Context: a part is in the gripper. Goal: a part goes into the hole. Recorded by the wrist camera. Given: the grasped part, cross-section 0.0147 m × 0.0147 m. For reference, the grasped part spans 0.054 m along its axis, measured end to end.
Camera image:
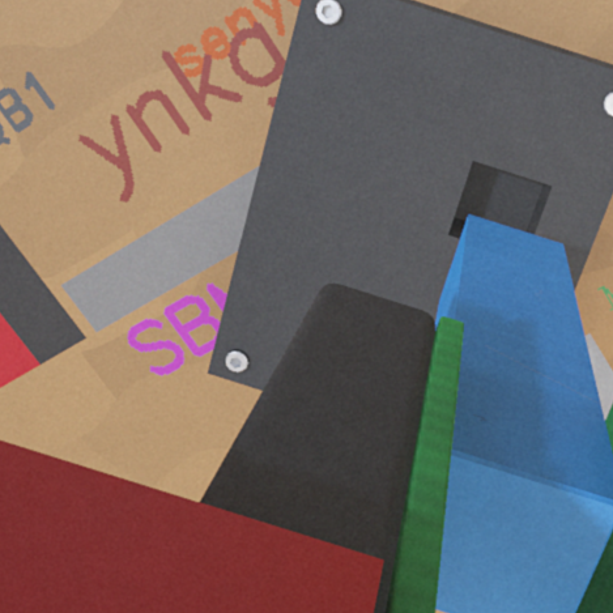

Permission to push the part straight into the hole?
Yes. It's lined up and straight, so push it straight in.
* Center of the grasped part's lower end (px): [500, 271]
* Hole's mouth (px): [499, 211]
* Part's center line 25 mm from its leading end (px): [500, 359]
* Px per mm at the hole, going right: 5.3
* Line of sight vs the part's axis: 23.6 degrees
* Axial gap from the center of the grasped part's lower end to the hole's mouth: 28.1 mm
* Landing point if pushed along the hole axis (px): [500, 211]
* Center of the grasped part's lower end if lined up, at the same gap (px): [499, 271]
